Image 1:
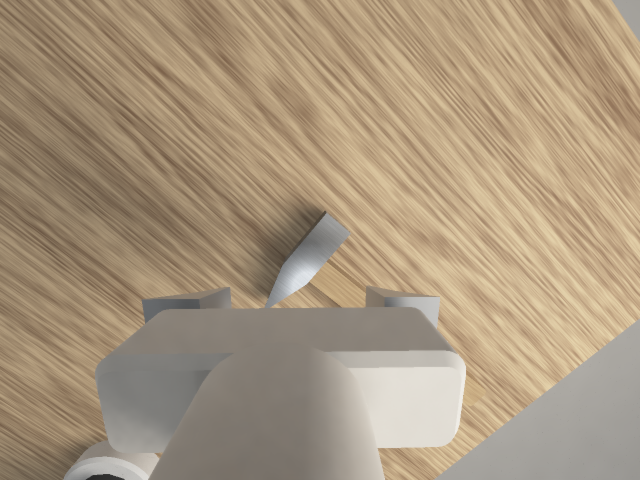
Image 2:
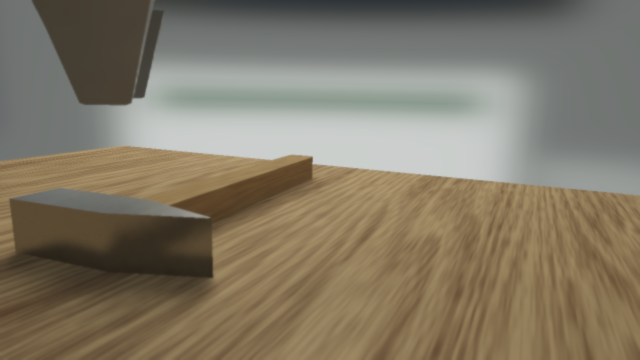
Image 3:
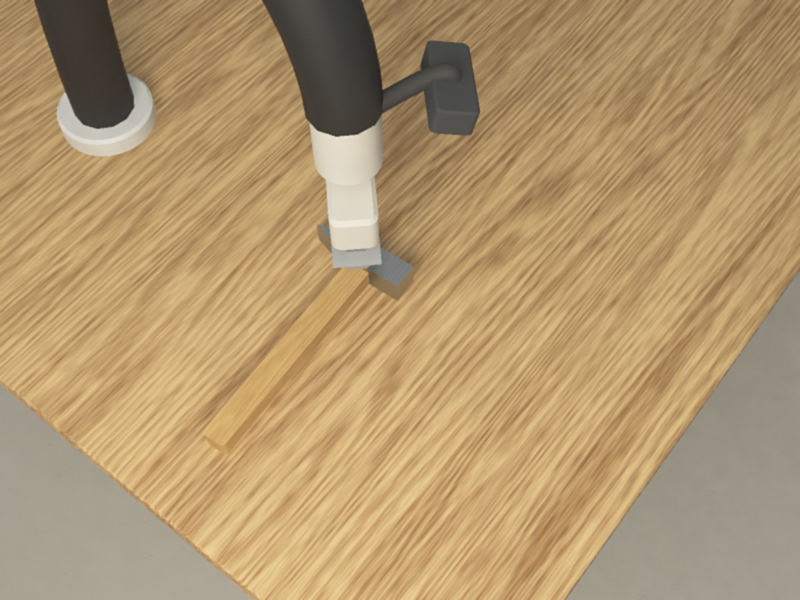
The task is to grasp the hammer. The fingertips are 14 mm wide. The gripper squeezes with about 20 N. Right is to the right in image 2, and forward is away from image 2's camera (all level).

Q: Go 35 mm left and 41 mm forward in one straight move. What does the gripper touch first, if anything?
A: Nothing
